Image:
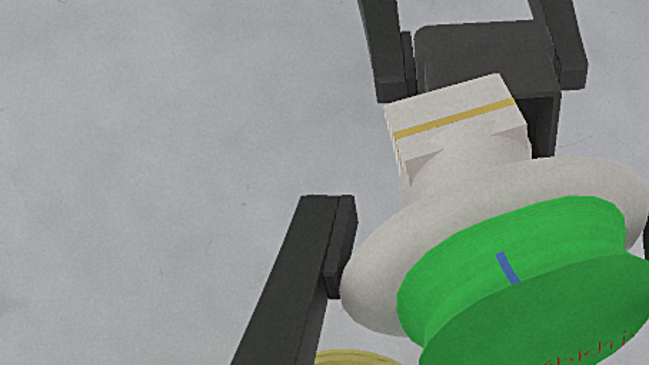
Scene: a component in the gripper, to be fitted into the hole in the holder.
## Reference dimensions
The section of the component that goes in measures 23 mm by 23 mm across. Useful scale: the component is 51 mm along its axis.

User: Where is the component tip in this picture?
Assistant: [447, 128]

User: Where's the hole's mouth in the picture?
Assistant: [495, 142]

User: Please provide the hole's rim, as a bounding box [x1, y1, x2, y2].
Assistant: [438, 96, 554, 184]

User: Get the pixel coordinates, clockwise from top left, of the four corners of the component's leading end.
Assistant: [384, 104], [494, 73], [500, 149], [403, 179]

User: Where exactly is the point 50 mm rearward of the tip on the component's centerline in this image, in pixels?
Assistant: [541, 334]

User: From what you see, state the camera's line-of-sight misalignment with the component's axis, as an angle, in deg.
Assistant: 47 deg

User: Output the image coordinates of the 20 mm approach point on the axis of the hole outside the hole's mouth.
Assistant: [510, 212]

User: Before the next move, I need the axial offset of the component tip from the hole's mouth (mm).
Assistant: 4.0 mm

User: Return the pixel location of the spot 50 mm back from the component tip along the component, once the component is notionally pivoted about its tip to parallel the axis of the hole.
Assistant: [481, 344]

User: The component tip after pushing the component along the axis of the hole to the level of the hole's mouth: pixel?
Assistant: [444, 114]

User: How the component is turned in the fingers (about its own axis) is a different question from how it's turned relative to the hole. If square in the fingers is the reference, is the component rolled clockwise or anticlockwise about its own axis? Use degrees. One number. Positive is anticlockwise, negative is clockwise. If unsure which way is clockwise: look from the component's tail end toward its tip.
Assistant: 5

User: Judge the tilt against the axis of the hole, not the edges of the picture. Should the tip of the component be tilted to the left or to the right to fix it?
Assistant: The tip should be tilted to the right.

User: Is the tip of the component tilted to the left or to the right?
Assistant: The tip is tilted to the left.

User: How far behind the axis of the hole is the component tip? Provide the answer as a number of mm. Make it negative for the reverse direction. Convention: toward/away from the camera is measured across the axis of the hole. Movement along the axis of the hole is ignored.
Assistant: -10.5

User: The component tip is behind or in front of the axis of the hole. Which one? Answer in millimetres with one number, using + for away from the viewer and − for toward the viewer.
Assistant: -10.5

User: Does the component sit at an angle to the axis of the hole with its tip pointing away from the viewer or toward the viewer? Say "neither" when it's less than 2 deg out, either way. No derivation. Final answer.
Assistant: toward

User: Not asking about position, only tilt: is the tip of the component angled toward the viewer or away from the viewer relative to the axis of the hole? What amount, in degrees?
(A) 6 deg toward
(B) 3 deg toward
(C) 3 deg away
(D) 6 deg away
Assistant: B

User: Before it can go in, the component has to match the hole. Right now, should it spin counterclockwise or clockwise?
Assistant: clockwise
